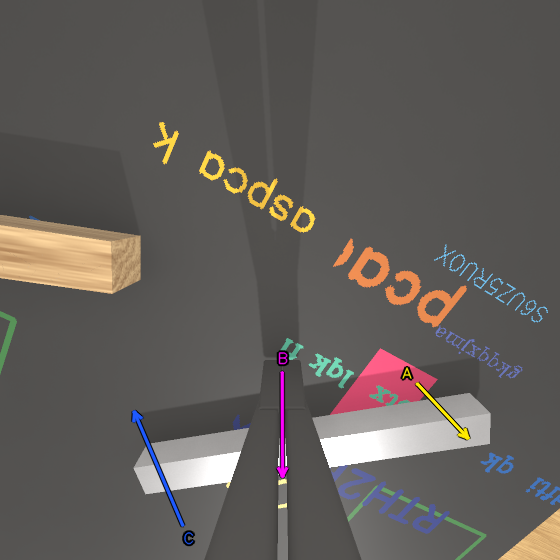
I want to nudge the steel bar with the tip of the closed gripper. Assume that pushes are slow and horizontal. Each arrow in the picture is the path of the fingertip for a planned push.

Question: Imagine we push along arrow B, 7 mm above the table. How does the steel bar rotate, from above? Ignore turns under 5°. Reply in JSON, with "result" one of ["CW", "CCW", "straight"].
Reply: {"result": "CCW"}
